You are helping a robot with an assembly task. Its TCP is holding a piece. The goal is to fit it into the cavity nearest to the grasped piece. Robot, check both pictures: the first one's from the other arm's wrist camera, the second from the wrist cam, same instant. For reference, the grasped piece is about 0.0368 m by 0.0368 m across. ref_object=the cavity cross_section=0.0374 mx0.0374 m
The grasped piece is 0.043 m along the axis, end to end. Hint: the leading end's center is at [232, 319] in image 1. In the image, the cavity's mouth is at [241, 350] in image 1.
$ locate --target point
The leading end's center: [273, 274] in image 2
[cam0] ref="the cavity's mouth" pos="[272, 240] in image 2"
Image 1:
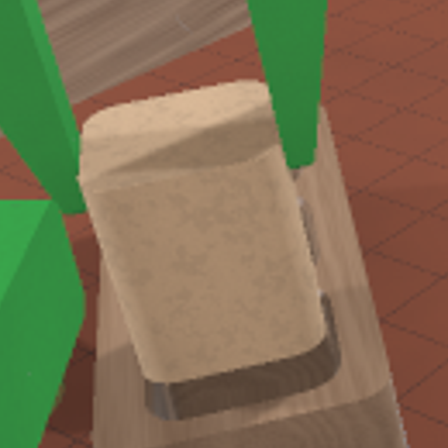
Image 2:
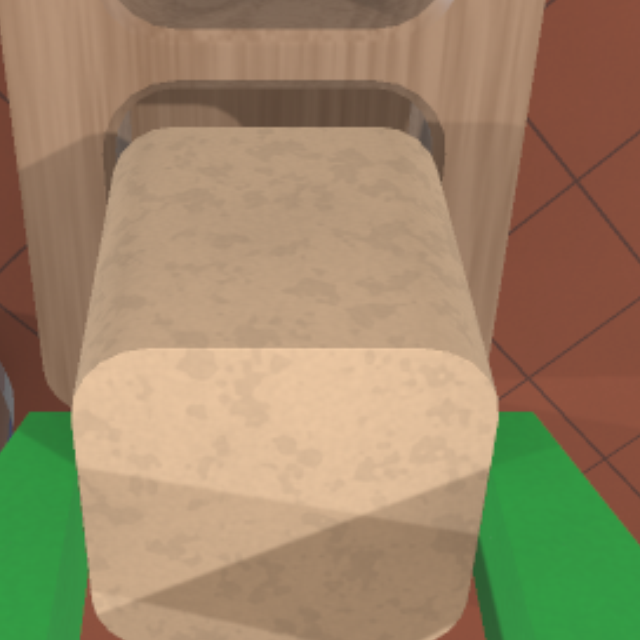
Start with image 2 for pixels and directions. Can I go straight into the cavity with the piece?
Yes. It's lined up and straight, so guide it straight in.

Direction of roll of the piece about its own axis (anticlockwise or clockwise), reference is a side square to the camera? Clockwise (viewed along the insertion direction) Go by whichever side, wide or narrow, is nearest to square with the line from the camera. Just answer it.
clockwise

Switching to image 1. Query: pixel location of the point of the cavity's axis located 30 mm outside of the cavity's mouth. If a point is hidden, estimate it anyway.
[205, 227]

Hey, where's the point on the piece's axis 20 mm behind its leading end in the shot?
[208, 236]

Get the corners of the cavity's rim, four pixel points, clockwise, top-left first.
[150, 322], [320, 285], [339, 380], [151, 423]

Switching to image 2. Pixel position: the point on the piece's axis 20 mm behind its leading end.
[277, 371]

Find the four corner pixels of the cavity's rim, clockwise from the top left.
[110, 92], [440, 92], [410, 366], [130, 366]

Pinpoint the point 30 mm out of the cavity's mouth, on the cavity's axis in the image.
[277, 381]

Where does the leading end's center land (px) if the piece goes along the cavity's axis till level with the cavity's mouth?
[272, 241]

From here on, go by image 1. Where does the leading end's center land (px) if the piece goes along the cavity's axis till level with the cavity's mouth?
[241, 350]
